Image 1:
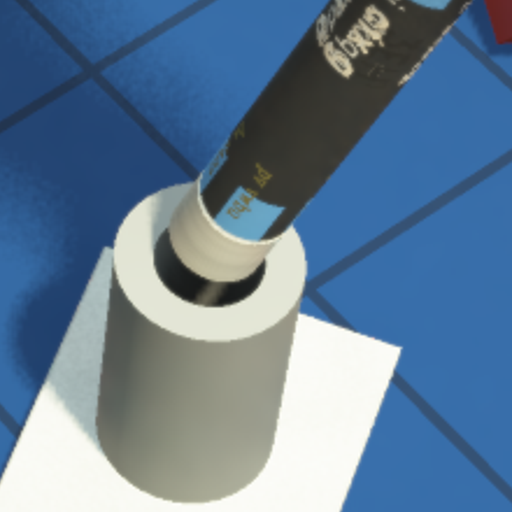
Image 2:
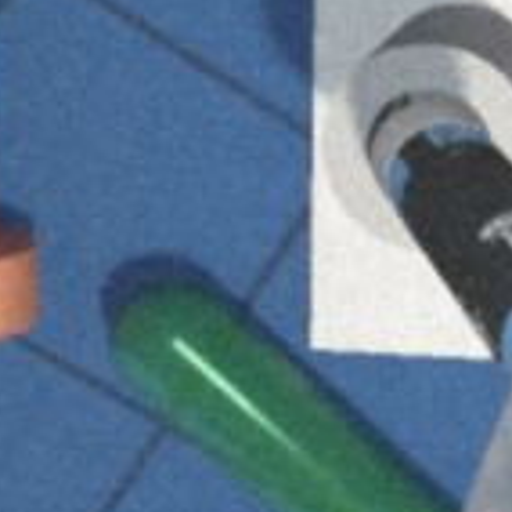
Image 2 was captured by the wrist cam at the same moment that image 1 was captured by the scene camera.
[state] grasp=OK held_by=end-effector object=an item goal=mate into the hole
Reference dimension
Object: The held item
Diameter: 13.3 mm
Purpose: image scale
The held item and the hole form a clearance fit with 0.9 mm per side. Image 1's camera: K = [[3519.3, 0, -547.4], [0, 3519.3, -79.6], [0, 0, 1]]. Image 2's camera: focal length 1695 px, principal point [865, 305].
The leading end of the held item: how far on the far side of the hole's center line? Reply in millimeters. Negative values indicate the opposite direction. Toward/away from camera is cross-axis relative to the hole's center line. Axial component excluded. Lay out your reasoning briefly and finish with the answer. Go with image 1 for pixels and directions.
Image 1: leading end at [213, 240], hole at [209, 260]
Image 2: leading end at [427, 157], hole at [430, 150]
Let g be the gap along the axis, d the offset away from image 1's camera, and s the offset to the right in image 1
s ≈ 0.2 mm
In image 1 it looks 2.7 mm out along the axis: 0.55 g + 0.83 d = 2.7
In image 2 it looks 0.8 mm out along the axis: 0.22 g - 0.76 d - 0.61 s = 0.8
Solving: g = 4.7 mm, d = 0.1 mm
Final answer: 0.1
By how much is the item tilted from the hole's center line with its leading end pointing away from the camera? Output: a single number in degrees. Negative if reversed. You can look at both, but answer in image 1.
3
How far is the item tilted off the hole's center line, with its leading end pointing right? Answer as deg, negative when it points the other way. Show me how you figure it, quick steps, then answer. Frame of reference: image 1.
Leading end at [213, 240]
50 mm back along its center line: [354, 59]
If it were straight, that would be at [247, 18]
The difference has a component of 112.0 px right
At about 8.35 px/mm, that's 112.0 / 8.35 = 13.4 mm
Its back end leans asin(13.4 / 50) = 16° that way, so its leading end points left
Final answer: -16
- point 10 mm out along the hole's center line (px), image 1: [215, 219]
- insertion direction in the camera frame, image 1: [0.09, 0.62, 0.78]
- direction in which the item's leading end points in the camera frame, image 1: [-0.16, 0.52, 0.84]
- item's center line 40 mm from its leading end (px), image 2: [497, 240]
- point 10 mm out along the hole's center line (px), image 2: [420, 167]
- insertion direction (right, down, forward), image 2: [-0.13, -0.28, 0.95]
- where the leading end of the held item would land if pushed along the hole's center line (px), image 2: [431, 149]
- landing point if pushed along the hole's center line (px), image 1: [211, 259]
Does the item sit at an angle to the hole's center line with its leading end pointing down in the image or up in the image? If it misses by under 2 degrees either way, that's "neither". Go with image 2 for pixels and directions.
neither
